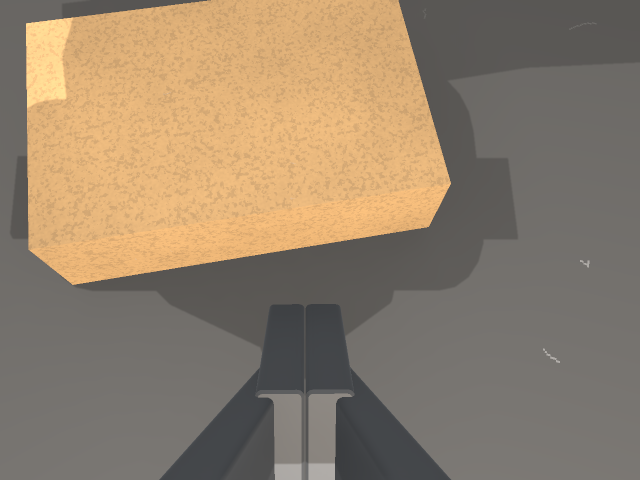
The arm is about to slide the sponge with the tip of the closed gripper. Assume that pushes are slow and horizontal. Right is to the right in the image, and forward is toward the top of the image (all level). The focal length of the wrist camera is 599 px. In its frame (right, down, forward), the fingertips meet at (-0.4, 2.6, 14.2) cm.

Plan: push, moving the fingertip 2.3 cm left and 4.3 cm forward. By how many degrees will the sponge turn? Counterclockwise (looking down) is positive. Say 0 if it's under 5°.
-13

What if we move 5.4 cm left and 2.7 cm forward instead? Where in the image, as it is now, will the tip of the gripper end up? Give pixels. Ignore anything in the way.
(89, 243)
